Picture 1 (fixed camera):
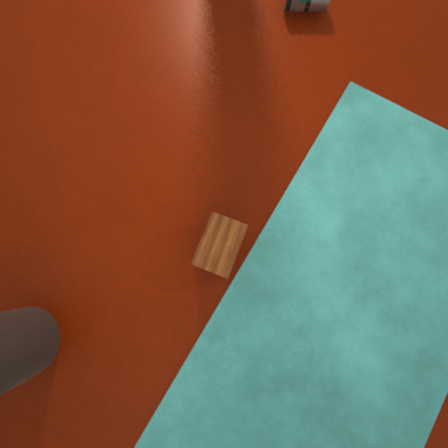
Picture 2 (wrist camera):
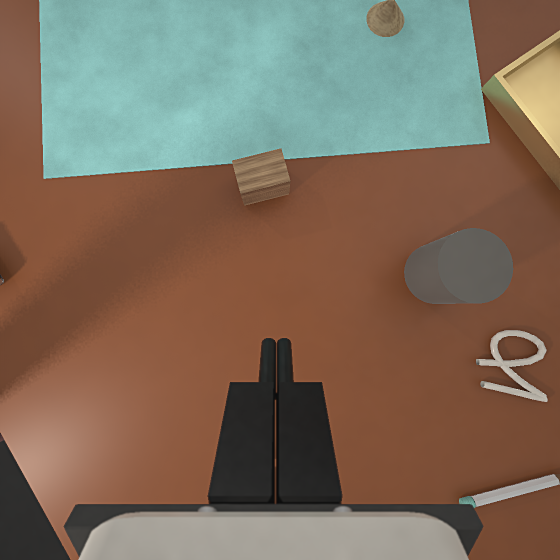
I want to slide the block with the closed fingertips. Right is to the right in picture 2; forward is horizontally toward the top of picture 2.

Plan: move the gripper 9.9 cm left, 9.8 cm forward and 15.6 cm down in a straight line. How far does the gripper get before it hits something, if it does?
All the way
